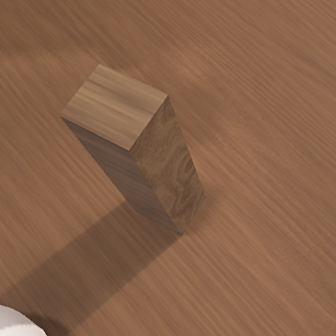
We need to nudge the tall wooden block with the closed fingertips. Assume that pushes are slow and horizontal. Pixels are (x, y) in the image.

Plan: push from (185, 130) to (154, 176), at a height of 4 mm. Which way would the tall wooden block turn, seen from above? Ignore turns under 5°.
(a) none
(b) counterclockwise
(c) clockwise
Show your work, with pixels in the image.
In the image, it goes mostly down.
The center of mass is at (148, 165). Projected to the push's height, it's at (169, 201).
The push's line passes left of the center of mass.
Pushing down, left of the center of mass, turns it counterclockwise.
Answer: b
